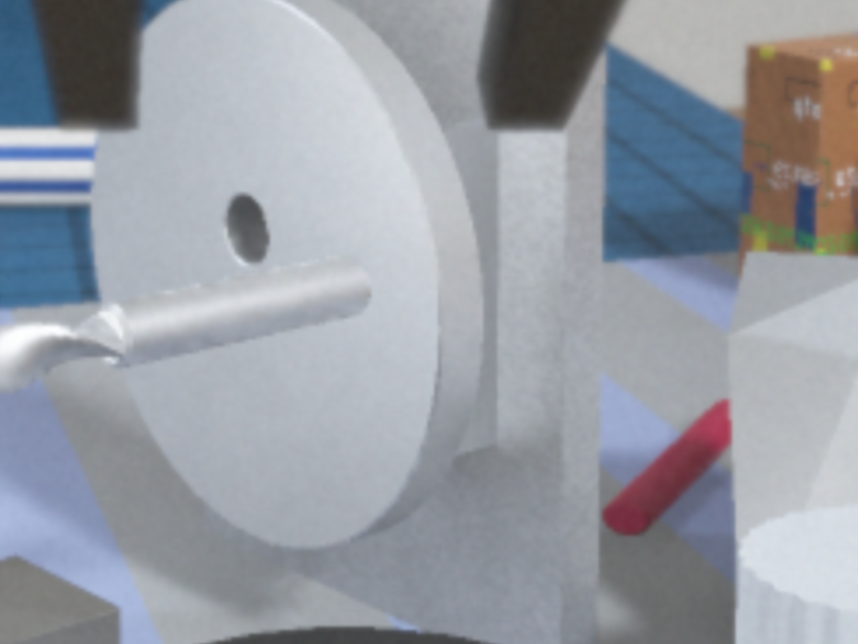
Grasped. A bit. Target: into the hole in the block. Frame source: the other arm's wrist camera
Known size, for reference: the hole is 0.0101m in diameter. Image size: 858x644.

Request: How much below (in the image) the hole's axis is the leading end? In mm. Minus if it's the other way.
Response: +10.2

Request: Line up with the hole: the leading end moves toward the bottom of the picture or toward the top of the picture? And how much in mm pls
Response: 10.2 mm up

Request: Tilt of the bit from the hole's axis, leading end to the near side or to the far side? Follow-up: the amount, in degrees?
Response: 1° to the near side

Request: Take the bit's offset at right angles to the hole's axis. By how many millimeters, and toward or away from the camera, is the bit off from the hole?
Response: 32.2 mm toward the camera.

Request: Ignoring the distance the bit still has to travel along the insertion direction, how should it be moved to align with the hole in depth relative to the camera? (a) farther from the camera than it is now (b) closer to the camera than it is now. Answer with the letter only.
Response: a
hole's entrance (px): [245, 229]
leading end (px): [355, 284]
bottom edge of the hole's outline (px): [253, 264]
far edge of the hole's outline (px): [225, 234]
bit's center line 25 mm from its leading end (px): [195, 318]
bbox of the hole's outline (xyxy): [224, 194, 267, 264]
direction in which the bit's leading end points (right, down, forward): [0.85, -0.17, 0.50]
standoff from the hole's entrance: 8.2 mm
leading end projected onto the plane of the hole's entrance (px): [404, 273]
